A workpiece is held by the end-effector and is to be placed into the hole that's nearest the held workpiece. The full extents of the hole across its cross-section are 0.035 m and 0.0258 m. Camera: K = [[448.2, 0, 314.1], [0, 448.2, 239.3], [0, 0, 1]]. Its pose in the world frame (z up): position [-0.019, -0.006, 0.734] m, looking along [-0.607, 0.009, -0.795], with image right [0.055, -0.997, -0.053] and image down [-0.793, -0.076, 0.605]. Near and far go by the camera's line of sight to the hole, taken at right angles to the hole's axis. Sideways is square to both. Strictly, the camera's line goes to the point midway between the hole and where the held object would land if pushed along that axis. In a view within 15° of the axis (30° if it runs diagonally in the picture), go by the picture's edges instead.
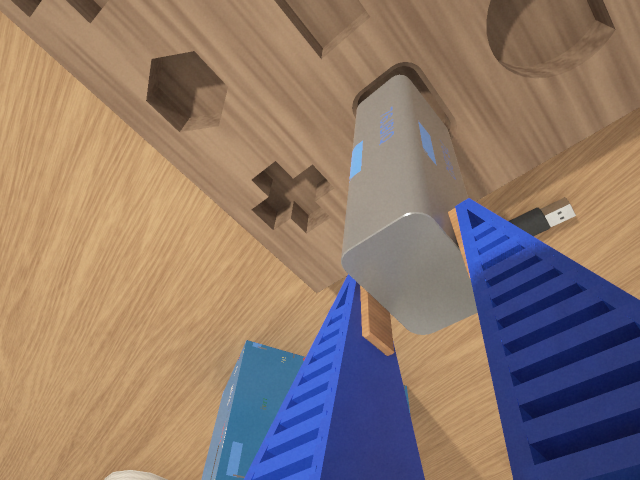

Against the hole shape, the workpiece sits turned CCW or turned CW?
CCW
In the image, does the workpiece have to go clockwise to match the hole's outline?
Yes.
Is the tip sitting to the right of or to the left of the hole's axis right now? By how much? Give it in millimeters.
1.2 mm left
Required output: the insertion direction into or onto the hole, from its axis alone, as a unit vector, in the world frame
[0.00, 0.00, -1.00]
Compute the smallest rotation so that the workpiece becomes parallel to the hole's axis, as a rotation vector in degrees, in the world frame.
[3, 0, 0]
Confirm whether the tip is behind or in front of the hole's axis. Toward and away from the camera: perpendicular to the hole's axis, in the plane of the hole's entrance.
in front
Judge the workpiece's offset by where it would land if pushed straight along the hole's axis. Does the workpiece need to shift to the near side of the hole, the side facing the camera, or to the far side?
far
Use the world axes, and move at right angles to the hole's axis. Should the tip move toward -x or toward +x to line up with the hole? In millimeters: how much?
2.4 mm -x
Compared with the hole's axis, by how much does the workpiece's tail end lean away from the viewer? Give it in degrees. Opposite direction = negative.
-1.2
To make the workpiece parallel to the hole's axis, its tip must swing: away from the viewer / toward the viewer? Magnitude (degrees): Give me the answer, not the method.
1.2° toward
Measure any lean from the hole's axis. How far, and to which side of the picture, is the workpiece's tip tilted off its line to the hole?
3.2° to the right
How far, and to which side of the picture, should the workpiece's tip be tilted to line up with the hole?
3.2° to the left
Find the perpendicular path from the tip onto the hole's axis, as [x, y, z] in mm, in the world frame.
[-2.4, -2.4, 0.0]
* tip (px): [402, 122]
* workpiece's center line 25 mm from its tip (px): [405, 153]
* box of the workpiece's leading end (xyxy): [351, 69, 453, 169]
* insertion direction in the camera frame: [0.05, -0.60, 0.79]
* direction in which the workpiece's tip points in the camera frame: [0.11, -0.60, 0.79]
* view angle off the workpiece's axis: 22.8°
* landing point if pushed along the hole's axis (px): [399, 112]
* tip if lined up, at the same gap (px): [408, 129]
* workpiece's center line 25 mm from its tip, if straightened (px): [410, 153]
